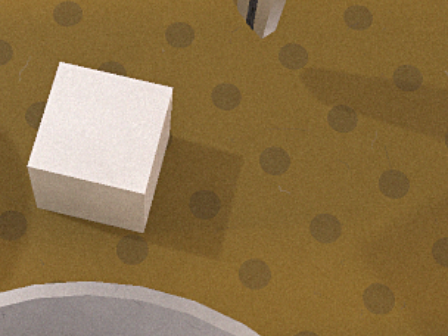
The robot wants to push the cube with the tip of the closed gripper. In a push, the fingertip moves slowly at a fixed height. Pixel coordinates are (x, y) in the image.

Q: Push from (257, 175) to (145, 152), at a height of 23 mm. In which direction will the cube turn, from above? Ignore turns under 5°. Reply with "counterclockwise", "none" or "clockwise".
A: none
